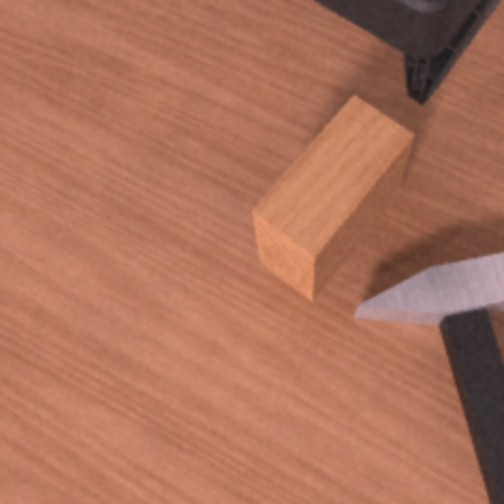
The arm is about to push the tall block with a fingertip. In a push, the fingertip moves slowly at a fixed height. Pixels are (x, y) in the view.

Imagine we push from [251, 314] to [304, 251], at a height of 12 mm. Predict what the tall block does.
It slides along with almost no turn.
